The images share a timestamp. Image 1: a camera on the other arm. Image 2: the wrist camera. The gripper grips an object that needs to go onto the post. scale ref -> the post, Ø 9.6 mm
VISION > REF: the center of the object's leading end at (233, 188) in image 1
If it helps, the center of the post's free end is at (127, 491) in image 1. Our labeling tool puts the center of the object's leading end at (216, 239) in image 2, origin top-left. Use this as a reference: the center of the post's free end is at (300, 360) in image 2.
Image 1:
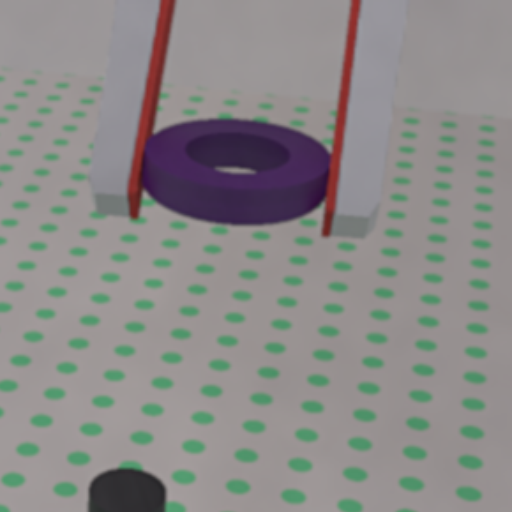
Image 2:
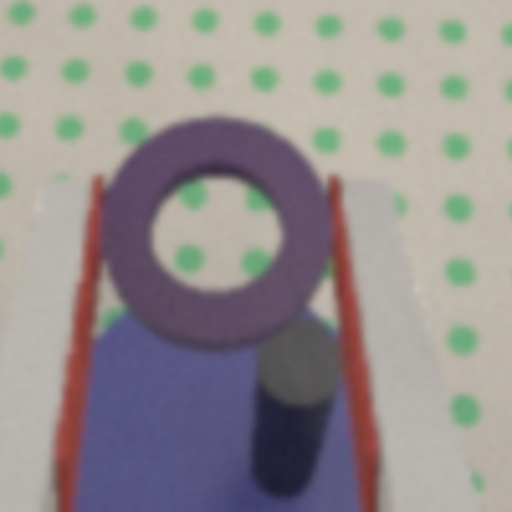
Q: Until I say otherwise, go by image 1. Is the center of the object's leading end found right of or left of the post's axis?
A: Right
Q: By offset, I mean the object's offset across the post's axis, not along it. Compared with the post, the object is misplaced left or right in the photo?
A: Right
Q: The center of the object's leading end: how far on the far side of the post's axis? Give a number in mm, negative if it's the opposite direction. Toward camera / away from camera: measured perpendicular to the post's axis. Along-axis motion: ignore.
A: -0.2
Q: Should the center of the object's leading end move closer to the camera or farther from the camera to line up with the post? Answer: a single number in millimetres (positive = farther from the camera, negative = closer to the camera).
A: 0.2
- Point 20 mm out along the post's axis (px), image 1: (137, 352)
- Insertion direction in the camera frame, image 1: [0.02, 0.82, 0.57]
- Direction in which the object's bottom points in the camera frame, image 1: [0.01, 0.84, 0.55]
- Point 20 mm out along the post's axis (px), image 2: (309, 306)
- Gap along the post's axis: 41.1 mm
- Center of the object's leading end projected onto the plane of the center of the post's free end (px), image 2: (219, 366)
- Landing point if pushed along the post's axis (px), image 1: (200, 498)
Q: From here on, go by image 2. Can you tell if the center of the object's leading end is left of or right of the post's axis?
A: Left
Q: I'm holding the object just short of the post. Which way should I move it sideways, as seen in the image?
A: Right.
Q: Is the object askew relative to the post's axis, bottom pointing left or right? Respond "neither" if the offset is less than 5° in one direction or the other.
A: neither
